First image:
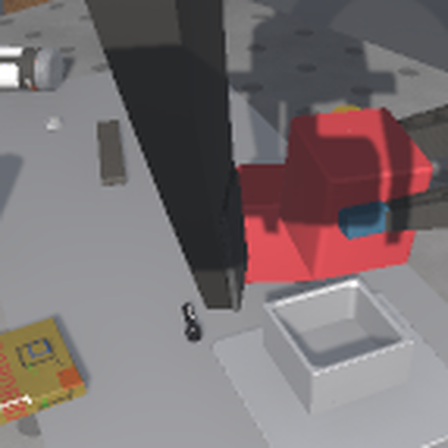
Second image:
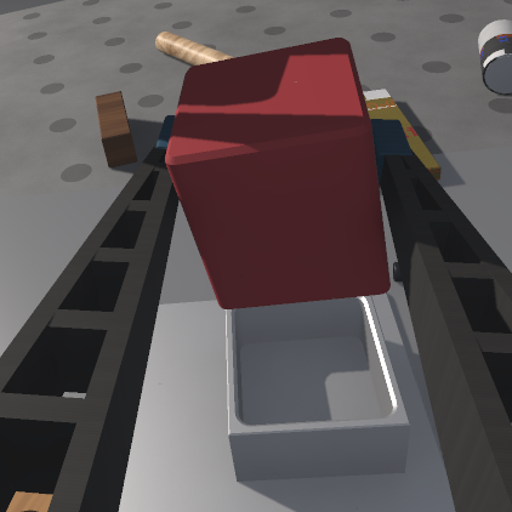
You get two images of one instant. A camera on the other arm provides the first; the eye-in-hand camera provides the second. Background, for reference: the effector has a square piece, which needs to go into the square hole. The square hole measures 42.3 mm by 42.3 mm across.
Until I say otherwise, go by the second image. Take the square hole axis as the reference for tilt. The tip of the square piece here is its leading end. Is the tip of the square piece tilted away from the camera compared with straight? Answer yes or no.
yes

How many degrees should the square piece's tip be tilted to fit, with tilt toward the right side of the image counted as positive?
-7°

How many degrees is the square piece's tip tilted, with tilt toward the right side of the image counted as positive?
7°

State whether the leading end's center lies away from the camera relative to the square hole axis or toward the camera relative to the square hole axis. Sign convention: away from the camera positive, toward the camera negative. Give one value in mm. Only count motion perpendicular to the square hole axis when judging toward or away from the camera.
1

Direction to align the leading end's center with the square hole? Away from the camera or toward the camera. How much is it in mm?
Toward, 1 mm

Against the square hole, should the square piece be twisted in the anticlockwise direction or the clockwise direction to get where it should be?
anticlockwise

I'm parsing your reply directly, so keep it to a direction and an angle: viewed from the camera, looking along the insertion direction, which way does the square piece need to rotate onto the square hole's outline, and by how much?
counterclockwise 5°
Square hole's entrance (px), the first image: [337, 321]
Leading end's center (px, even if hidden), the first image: [342, 238]
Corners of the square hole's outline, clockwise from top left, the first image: [271, 305], [355, 281], [404, 338], [315, 367]
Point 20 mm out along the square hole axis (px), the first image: [339, 285]
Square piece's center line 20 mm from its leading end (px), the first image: [349, 198]
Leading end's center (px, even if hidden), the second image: [299, 243]
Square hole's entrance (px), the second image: [306, 352]
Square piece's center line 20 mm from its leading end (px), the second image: [285, 185]
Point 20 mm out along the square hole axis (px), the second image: [304, 307]
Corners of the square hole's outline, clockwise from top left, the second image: [233, 303], [361, 294], [396, 414], [238, 423]
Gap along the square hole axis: 44 mm
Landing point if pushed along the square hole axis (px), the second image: [304, 350]
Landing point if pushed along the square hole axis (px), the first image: [335, 323]

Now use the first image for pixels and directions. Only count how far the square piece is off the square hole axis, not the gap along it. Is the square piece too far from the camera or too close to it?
Too close to the camera, by 1 mm.
